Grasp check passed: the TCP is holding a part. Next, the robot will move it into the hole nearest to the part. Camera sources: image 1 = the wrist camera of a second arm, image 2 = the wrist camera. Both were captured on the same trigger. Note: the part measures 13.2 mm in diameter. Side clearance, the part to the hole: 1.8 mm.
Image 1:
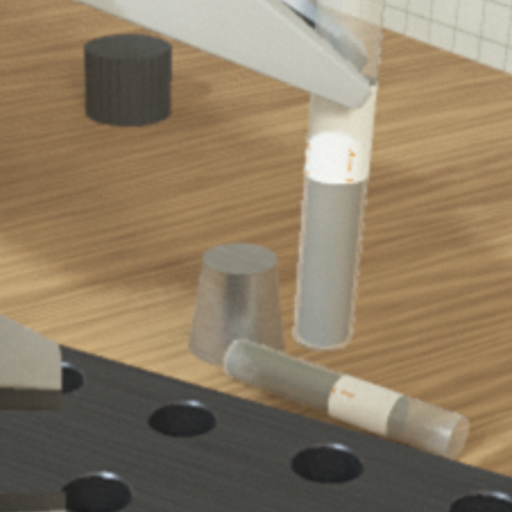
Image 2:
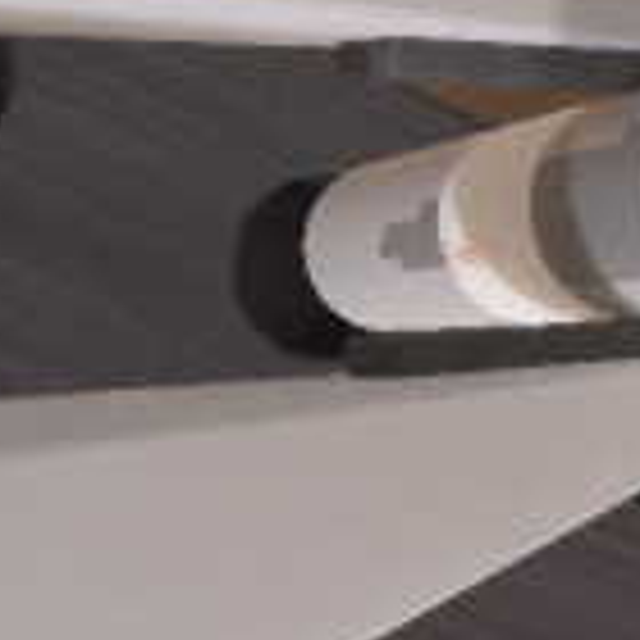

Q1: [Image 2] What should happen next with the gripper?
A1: Move the part 3.1 mm right. Then guide it straight in.
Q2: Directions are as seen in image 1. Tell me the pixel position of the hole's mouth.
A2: (326, 463)
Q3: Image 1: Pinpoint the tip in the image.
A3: (322, 339)
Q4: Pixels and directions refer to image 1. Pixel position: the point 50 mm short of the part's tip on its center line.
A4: (340, 121)
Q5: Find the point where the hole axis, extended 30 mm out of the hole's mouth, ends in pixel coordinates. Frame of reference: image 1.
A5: (335, 350)
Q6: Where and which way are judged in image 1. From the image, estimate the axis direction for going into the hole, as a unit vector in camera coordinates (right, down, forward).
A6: [0.01, 0.85, 0.53]
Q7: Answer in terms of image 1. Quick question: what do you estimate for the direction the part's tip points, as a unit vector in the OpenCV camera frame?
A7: [0.00, 0.86, 0.52]
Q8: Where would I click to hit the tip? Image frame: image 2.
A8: (385, 246)
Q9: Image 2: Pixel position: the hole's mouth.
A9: (332, 265)
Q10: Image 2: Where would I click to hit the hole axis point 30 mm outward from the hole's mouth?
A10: (417, 259)
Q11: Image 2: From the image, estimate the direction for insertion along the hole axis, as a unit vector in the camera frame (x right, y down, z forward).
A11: [-0.40, 0.04, 0.92]
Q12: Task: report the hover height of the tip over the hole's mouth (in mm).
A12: 32.0 mm
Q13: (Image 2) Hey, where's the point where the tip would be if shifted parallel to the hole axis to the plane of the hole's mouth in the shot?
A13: (297, 255)
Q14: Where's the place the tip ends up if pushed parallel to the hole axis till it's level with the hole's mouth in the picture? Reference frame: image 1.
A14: (313, 460)
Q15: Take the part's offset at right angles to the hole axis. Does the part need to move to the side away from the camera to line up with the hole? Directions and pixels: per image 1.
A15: No
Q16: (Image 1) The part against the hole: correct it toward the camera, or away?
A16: toward the camera
